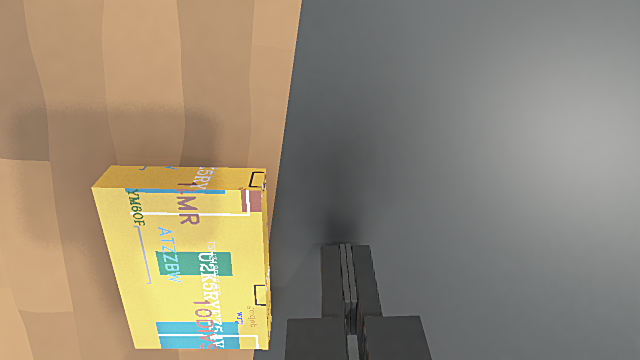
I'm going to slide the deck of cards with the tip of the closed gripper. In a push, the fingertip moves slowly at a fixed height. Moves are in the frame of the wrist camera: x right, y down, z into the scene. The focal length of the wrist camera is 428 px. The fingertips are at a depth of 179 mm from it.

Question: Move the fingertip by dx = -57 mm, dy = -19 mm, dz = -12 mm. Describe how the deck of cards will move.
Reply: It slides, and turns counterclockwise by about 35° (seen from above).
